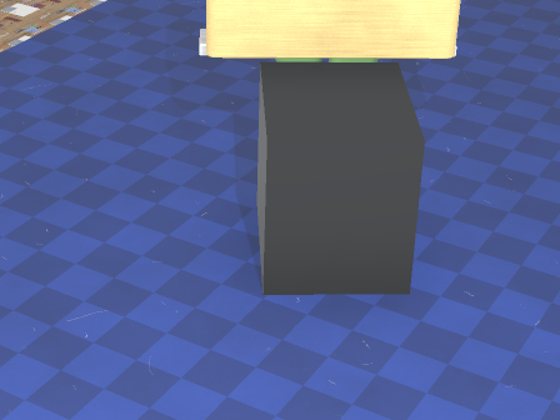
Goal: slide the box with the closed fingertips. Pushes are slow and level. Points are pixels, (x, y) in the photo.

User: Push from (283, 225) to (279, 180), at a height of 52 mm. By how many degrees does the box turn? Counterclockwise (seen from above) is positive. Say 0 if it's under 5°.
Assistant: -8
